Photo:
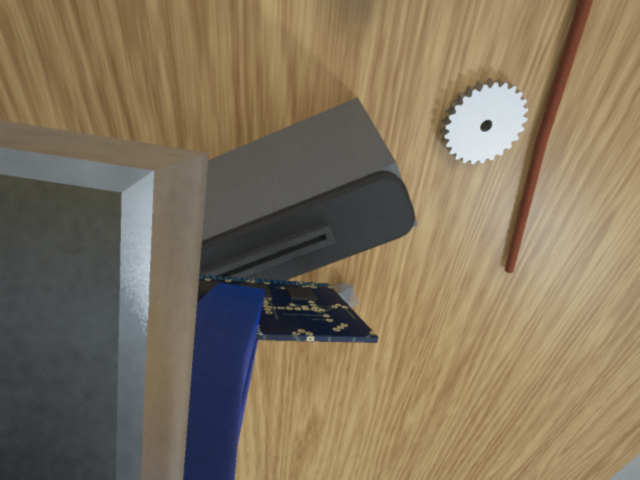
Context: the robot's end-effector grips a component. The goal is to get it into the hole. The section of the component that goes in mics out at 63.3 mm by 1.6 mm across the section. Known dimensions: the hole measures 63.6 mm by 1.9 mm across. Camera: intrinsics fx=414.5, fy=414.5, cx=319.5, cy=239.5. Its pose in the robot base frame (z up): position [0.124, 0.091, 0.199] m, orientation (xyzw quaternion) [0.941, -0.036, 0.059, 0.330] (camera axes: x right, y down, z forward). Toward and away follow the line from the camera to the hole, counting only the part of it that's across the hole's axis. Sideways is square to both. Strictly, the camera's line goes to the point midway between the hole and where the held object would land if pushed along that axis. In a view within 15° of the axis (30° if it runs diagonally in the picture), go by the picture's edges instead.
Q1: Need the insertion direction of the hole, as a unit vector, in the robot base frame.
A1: [0.12, -0.36, -0.93]

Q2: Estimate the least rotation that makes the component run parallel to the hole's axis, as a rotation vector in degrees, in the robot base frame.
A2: [5, -14, 6]

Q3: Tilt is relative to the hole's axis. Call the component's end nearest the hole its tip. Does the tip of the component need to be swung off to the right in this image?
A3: Yes.

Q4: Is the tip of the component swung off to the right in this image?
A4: No.

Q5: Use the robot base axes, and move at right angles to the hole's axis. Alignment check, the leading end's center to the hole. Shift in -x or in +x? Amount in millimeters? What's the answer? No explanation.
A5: 0 mm

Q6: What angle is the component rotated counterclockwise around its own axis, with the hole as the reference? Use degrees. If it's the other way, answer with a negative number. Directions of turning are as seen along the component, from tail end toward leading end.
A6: -31

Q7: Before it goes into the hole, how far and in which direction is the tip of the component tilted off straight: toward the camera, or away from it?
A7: 13° away from the camera

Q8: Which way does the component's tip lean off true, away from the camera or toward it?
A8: Away

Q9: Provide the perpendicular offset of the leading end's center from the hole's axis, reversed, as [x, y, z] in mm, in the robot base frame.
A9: [0.0, -0.1, 0.0]

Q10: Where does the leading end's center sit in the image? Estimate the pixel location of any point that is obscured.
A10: (237, 279)

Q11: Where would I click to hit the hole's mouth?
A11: (242, 268)

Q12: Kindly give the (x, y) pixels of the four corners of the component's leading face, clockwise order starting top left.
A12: (138, 271), (324, 282), (324, 287), (138, 276)

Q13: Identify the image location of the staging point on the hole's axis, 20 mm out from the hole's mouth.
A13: (230, 292)

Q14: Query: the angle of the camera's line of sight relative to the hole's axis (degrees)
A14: 24

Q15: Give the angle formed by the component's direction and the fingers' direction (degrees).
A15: 15

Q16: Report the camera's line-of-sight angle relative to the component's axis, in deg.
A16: 17

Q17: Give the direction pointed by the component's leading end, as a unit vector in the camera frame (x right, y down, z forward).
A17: [-0.25, -0.19, 0.95]

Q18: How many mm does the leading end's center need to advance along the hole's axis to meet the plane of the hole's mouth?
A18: 10 mm

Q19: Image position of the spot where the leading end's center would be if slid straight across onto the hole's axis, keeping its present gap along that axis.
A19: (237, 279)

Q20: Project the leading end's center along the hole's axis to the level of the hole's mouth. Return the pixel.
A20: (242, 268)

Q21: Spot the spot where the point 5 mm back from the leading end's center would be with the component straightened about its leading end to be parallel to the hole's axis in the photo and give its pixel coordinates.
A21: (234, 285)
